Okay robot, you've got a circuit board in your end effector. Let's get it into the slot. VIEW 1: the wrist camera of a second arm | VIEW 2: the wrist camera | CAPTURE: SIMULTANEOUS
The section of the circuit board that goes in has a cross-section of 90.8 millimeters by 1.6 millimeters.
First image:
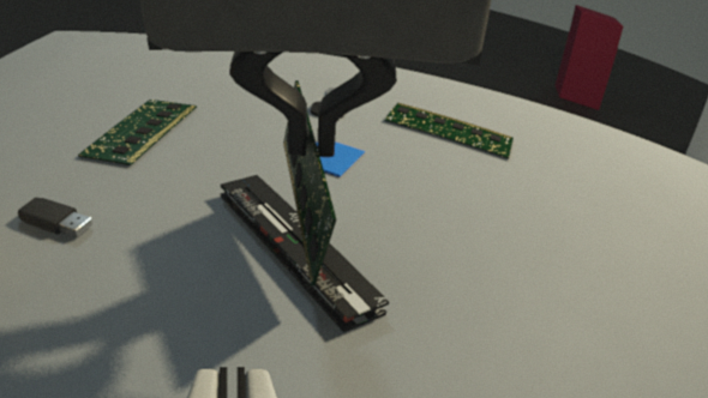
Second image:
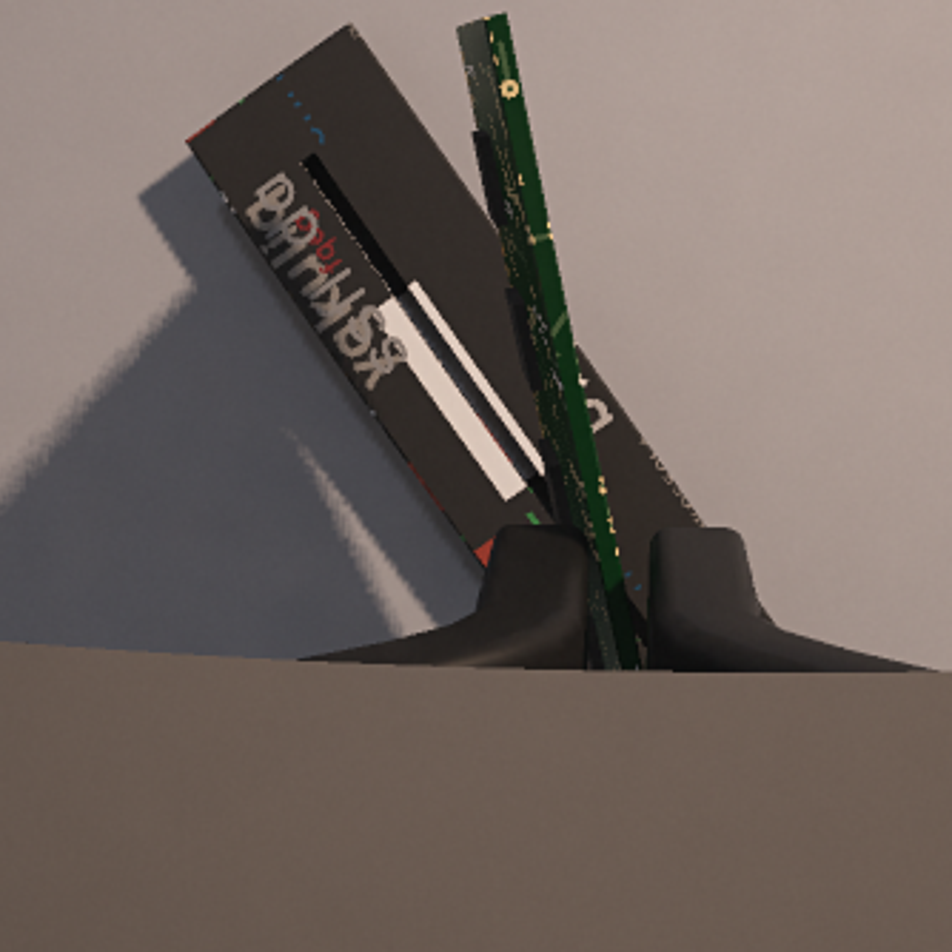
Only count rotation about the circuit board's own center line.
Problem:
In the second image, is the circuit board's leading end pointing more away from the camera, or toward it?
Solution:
Away
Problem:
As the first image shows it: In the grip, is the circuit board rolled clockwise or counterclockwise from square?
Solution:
Counterclockwise
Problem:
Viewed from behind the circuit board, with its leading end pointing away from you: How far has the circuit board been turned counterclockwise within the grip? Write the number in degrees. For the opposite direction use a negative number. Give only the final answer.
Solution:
12
